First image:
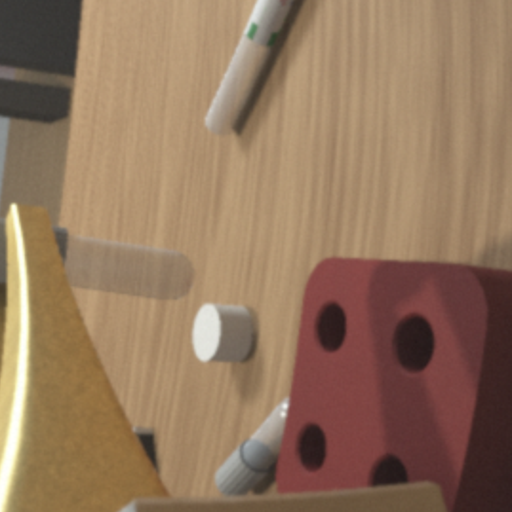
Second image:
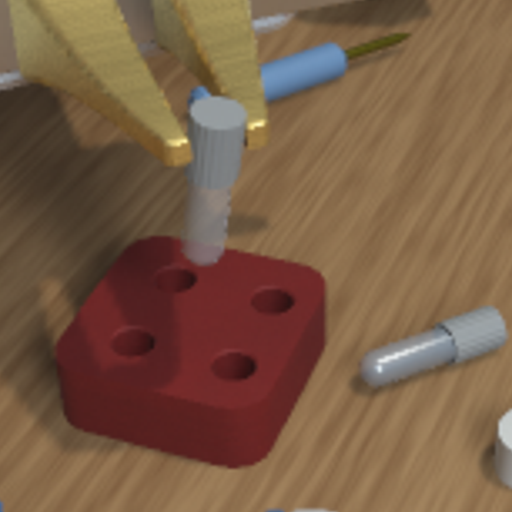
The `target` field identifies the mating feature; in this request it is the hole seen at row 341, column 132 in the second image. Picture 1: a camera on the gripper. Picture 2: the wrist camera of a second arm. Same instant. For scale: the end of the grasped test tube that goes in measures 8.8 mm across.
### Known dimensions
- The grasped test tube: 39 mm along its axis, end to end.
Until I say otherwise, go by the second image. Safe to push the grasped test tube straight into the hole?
No. Tilt the grasped test tube's back end 7° left and 6° away from the camera, pivoting on its tip. Shift the grasped test tube 16 mm left and 16 mm away from the camera. Then push it straight in.
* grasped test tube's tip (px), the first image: (193, 278)
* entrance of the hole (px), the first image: (412, 344)
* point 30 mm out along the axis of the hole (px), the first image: (274, 338)
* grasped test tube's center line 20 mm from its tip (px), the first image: (84, 262)
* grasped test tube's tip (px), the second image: (201, 260)
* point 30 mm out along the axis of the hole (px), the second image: (122, 237)
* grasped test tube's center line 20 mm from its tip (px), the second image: (209, 186)
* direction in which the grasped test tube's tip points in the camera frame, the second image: [-0.10, 0.65, 0.75]
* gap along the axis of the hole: 34 mm
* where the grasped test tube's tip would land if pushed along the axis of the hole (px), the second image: (208, 382)
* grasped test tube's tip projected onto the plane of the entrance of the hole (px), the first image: (343, 292)

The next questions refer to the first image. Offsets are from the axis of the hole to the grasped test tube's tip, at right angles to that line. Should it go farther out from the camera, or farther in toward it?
Farther in toward the camera, 21 mm.
